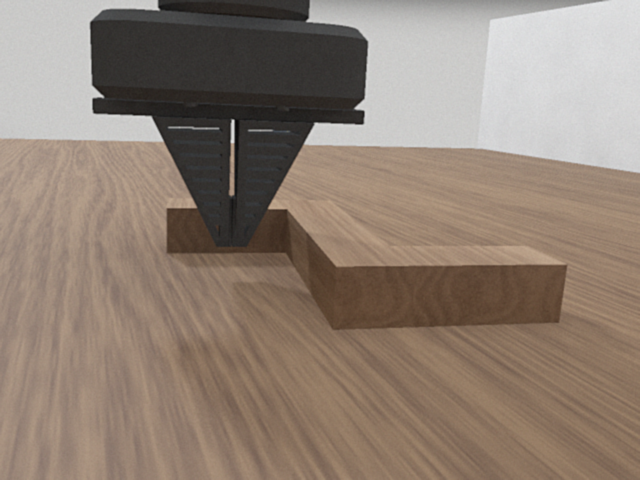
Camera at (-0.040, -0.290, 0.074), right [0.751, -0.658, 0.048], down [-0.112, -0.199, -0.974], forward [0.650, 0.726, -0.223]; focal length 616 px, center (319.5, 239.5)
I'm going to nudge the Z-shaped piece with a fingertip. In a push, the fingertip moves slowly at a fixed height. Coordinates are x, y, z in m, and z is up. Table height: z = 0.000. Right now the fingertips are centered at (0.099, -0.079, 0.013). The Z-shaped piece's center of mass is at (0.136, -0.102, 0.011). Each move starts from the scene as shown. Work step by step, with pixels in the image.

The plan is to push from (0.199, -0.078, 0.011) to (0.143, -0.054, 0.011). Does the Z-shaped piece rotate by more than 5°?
Center of mass: (330, 250)
Path: (390, 225) to (277, 227)
Looking along the push, its line passes 0.047 m right of the center of mass.
Pushing on the right turns it counterclockwise.
Answer: Yes.

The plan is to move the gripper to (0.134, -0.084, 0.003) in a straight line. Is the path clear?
Path of the gripper's tip: (230, 244) to (302, 258)
Height above the table: 0.013 m to 0.003 m
After 0.019 m, a finger hits the Z-shaped piece at (300, 224).
Answer: No.

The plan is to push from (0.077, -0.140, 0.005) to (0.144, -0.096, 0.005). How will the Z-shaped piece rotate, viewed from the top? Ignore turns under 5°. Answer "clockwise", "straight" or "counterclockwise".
Center of mass: (330, 250)
Path: (277, 314) to (334, 257)
The line of the push goes through the center of mass.
The fingertip meets that side 63° from head-on, so it slides along it, and the force ends up right of the center of mass.
That turns it counterclockwise.
Answer: counterclockwise

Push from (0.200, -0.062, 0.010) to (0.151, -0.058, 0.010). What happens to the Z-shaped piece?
Center of mass: (330, 250)
Path: (369, 222) to (294, 230)
Looking along the push, its line passes 0.045 m right of the center of mass.
Pushing on the right turns it counterclockwise.
Answer: It slides, and turns counterclockwise by about 20° (seen from above).

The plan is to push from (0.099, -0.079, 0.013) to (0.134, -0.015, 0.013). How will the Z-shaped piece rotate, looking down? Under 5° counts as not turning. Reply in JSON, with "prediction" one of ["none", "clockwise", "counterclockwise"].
Center of mass: (330, 250)
Path: (230, 244) to (219, 212)
Looking along the push, its line passes 0.043 m left of the center of mass.
Pushing on the left turns it clockwise.
Answer: {"prediction": "clockwise"}
